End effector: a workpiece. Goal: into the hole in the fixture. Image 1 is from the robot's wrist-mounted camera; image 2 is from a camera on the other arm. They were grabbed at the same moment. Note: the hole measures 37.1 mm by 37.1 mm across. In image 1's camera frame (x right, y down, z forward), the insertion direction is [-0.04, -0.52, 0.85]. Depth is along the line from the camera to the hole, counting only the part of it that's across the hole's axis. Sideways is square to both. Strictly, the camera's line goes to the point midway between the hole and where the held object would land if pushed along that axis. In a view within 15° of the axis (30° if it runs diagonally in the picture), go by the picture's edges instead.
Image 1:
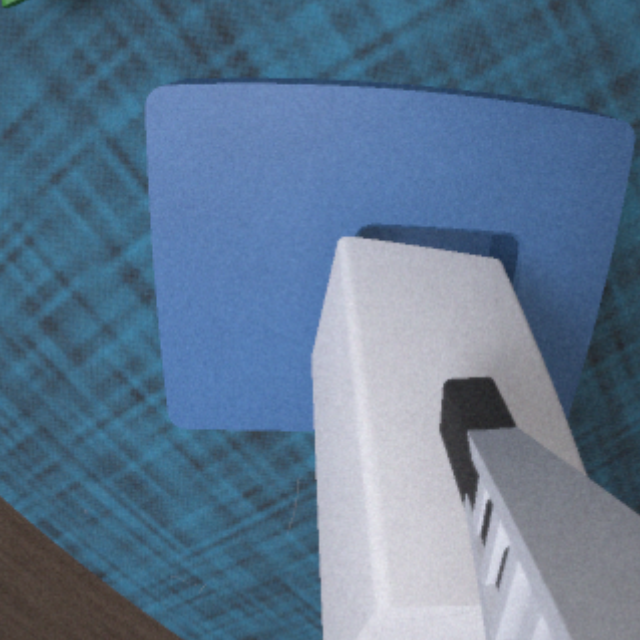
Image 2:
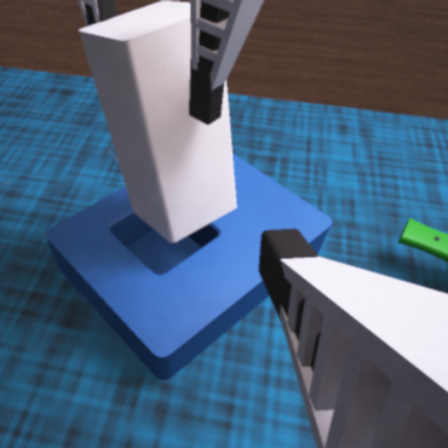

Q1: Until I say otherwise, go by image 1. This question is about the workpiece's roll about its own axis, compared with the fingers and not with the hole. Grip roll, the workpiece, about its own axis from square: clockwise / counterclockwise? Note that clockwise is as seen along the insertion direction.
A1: clockwise

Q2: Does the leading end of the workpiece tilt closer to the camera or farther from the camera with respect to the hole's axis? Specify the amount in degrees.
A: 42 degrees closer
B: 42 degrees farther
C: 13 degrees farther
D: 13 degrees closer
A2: D

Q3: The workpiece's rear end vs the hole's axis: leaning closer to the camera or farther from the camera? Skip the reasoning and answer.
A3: farther

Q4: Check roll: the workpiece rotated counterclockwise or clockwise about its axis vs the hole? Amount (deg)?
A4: clockwise, 7 degrees

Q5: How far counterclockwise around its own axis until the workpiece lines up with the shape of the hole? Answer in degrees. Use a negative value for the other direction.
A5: 7

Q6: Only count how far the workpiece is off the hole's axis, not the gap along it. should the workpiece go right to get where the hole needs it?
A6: yes

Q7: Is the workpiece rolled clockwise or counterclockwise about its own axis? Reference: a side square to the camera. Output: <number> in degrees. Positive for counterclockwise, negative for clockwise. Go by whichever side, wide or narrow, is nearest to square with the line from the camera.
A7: -24

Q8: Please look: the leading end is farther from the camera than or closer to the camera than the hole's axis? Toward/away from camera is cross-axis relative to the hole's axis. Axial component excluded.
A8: closer

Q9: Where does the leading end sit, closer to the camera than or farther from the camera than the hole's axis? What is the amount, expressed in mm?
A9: closer, 6.7 mm
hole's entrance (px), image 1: (433, 308)
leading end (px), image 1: (403, 313)
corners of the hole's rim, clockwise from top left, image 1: (358, 227), (522, 237), (495, 379), (348, 376)
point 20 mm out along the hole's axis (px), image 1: (453, 351)
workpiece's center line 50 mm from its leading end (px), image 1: (443, 521)
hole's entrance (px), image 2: (163, 229)
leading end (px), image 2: (183, 208)
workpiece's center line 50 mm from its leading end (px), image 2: (159, 90)
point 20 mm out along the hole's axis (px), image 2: (162, 196)
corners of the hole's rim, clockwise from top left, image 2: (106, 227), (168, 190), (221, 232), (158, 276)
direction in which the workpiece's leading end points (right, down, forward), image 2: [0.18, 0.70, 0.69]
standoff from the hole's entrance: 9.4 mm
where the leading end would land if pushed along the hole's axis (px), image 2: (182, 223)
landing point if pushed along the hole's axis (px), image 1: (396, 295)
